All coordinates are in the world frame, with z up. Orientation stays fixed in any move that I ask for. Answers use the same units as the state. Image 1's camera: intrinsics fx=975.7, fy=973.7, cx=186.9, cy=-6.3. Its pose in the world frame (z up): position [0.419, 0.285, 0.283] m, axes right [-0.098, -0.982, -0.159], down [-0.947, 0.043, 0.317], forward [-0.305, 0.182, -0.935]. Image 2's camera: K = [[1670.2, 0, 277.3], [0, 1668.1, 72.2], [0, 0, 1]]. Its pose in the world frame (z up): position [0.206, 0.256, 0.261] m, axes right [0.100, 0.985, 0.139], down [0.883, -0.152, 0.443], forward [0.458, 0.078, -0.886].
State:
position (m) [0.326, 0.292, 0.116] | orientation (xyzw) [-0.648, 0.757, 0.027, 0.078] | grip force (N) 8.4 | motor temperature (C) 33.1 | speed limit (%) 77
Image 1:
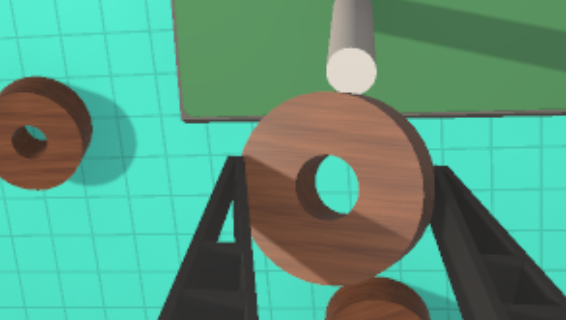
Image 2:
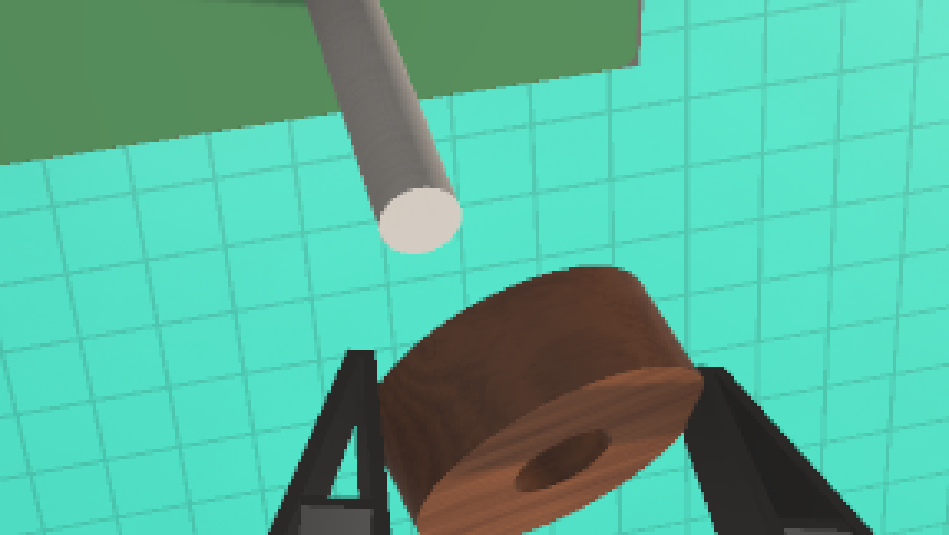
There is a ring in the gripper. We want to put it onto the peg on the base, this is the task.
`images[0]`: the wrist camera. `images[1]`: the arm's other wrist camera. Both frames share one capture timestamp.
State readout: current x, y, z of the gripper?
[0.326, 0.292, 0.116]
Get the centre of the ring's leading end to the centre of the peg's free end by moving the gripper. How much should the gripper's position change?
[0.006, -0.001, -0.040]
